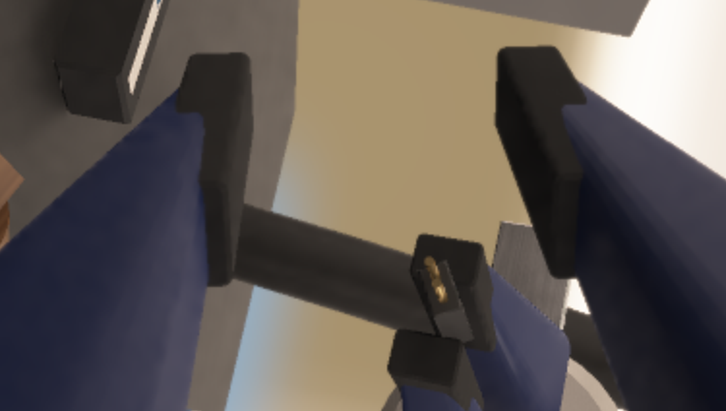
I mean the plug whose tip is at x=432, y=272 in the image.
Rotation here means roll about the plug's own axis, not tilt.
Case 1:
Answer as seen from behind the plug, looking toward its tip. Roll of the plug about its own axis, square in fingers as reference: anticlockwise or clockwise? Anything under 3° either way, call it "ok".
Clockwise
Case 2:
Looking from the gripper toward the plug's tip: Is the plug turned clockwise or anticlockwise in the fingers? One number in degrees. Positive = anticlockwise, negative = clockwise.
-30
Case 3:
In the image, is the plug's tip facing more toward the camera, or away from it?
Toward
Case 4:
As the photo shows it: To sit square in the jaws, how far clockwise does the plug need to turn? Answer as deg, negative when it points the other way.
30
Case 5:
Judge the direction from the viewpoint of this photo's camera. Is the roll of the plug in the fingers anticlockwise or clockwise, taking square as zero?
Anticlockwise
